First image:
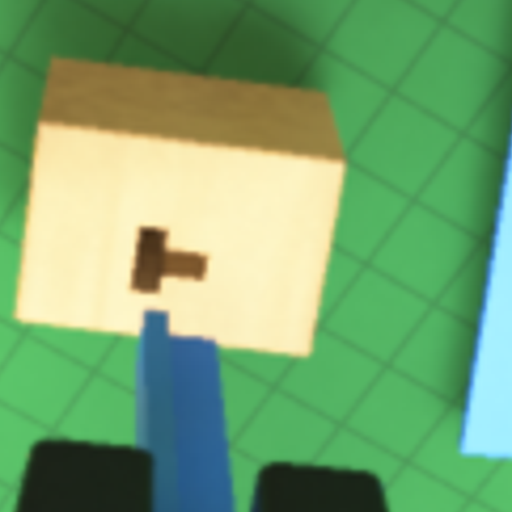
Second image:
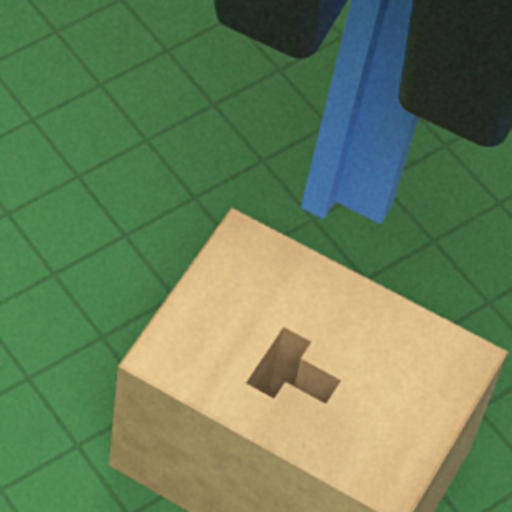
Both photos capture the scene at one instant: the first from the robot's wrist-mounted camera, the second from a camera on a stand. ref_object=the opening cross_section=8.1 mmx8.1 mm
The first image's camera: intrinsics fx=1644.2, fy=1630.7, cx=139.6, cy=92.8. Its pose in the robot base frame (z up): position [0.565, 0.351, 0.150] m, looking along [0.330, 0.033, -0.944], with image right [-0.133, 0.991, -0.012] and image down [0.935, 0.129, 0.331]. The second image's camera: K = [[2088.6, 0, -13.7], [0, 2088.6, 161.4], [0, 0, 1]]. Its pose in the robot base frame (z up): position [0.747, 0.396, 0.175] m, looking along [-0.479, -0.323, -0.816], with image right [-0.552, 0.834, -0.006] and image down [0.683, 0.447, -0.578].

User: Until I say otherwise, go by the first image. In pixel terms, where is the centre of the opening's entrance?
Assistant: (170, 263)

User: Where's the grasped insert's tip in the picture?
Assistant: (176, 345)

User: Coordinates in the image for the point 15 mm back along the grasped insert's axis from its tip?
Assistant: (182, 430)

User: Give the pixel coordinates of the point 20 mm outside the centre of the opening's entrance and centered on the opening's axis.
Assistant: (171, 350)

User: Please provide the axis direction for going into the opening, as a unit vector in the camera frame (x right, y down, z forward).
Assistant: [0.01, -0.33, 0.94]

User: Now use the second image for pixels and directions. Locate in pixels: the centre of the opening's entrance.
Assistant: (298, 373)

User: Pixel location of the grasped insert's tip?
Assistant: (352, 197)

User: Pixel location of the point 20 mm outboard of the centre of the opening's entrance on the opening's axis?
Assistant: (323, 269)

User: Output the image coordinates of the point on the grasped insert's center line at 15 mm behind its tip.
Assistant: (378, 102)

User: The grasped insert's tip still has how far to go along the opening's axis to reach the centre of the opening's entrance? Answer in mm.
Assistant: 26.8 mm

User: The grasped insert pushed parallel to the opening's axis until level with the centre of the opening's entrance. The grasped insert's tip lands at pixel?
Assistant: (317, 343)

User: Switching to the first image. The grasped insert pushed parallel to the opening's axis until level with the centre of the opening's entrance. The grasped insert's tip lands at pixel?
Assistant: (174, 228)

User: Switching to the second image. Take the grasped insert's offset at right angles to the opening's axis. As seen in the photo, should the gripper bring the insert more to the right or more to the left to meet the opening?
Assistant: It should bring it more to the left.

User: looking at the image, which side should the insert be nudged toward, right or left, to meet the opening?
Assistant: left

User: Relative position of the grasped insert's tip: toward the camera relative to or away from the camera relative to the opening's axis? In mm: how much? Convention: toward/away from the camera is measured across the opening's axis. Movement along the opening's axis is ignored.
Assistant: away, 4.1 mm

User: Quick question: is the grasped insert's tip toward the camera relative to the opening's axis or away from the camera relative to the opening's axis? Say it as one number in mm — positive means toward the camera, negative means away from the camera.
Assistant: -4.1

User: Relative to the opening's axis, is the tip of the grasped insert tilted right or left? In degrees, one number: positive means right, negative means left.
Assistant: -1
